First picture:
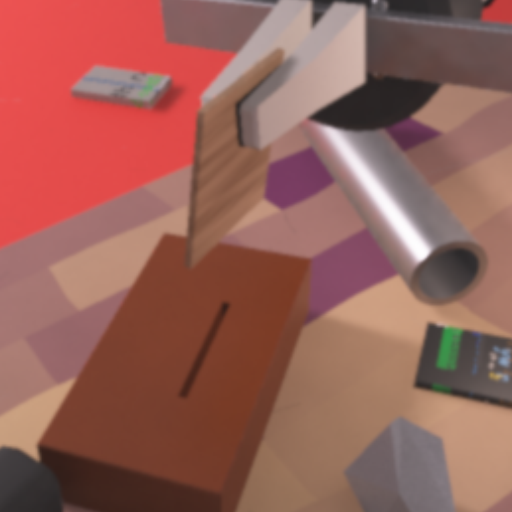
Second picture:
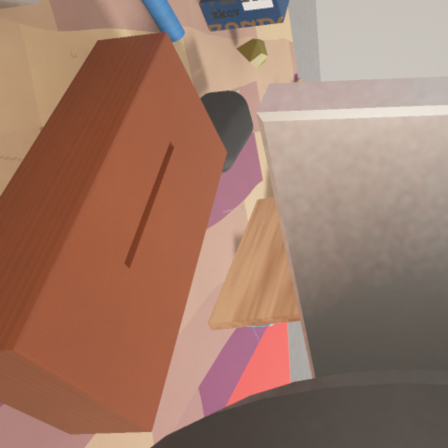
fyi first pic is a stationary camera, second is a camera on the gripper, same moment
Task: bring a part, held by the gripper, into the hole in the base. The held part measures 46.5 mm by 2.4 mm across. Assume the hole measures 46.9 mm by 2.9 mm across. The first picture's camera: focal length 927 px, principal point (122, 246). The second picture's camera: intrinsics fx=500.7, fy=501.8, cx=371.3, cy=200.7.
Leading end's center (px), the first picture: (225, 231)
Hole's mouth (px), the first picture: (205, 347)
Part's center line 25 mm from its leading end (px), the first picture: (233, 166)
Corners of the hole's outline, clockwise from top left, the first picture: (222, 301), (230, 303), (186, 398), (177, 396)
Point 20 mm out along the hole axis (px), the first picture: (204, 300)
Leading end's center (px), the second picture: (237, 256)
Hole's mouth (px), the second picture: (151, 199)
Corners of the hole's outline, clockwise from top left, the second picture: (170, 141), (174, 147), (129, 269), (124, 263)
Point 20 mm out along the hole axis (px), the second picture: (215, 193)
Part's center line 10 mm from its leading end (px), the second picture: (272, 251)
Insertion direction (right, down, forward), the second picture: [-0.99, 0.08, 0.11]
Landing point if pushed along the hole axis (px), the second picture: (127, 263)
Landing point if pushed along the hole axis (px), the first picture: (226, 303)
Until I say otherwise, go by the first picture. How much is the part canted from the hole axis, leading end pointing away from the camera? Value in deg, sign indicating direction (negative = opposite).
2
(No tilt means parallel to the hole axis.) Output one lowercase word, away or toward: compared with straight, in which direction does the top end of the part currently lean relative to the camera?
toward
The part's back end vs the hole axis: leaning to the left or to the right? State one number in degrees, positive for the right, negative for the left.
6
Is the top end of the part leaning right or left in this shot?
Right.
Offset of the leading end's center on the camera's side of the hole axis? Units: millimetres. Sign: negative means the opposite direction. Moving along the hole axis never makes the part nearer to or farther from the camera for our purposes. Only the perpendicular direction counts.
-21.6
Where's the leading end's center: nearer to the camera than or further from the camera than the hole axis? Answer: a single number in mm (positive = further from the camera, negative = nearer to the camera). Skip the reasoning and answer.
21.6
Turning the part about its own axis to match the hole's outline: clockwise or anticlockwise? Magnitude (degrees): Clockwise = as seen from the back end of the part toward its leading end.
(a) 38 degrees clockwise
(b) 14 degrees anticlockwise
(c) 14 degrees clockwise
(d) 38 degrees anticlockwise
b
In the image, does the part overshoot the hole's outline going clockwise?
Yes.
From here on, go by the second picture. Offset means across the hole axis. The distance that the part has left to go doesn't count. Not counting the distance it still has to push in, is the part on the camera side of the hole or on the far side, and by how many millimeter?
On the camera side, 14.3 mm.
